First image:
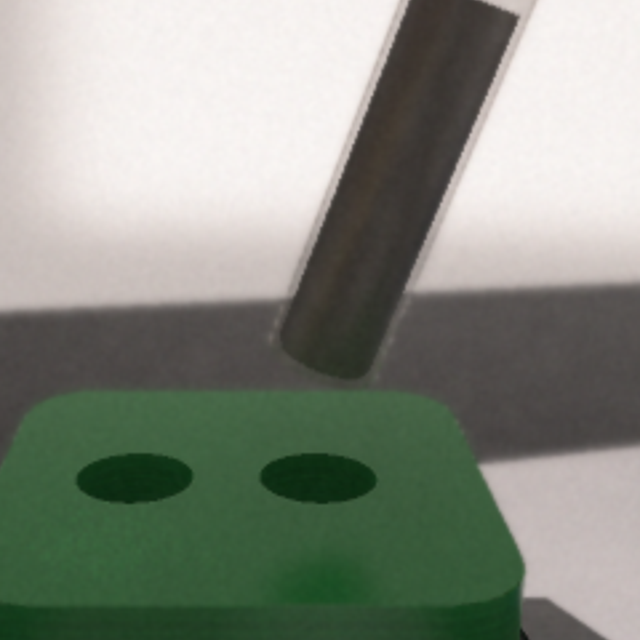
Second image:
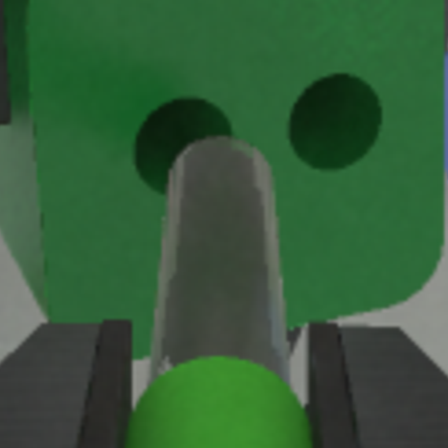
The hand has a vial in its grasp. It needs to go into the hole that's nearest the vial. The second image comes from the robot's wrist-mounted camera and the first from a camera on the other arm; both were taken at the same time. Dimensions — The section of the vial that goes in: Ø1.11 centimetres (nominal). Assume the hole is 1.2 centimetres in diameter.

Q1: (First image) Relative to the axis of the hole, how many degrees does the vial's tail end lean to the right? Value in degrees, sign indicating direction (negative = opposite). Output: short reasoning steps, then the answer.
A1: Tip at [319, 366]
30 mm back along its center line: [440, 68]
If it were straight, that would be at [327, 47]
The difference has a component of 113.7 px to the right
At about 11.34 px/mm, that's 113.7 / 11.34 = 10.0 mm
Its tail end leans asin(10.0 / 30) = 19° that way, so its tip points to the left
Final answer: 19
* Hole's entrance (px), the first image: [318, 477]
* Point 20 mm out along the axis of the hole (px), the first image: [323, 286]
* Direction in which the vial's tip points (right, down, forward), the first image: [-0.33, 0.88, 0.34]
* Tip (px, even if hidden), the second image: [220, 183]
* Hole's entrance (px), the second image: [184, 147]
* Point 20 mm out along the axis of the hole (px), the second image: [245, 211]
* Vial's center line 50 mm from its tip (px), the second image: [218, 423]
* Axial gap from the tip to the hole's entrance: 12.0 mm
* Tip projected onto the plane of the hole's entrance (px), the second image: [185, 146]
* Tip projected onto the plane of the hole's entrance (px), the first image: [316, 477]

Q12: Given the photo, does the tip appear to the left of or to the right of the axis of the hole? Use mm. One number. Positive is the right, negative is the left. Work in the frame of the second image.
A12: 0.2
